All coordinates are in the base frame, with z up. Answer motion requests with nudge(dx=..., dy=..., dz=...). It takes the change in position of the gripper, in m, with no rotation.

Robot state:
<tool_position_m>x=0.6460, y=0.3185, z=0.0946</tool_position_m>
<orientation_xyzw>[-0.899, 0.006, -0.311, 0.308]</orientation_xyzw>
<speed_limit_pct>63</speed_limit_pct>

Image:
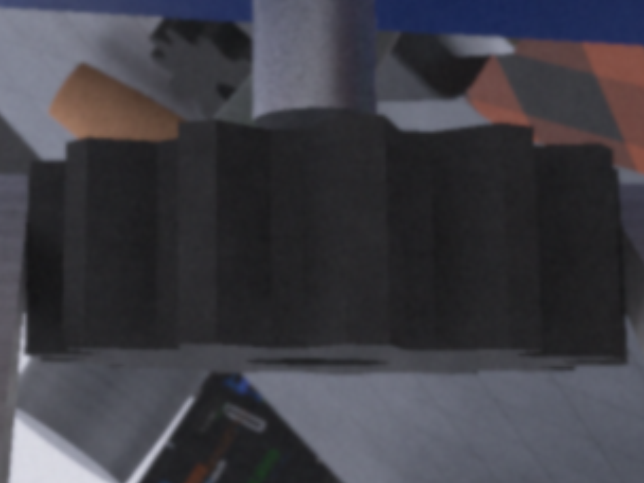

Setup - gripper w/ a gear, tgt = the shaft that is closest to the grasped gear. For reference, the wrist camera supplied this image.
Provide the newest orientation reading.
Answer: [-0.899, 0.006, -0.311, 0.308]

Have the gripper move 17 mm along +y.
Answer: nudge(dx=0.0000, dy=0.0170, dz=0.0000)
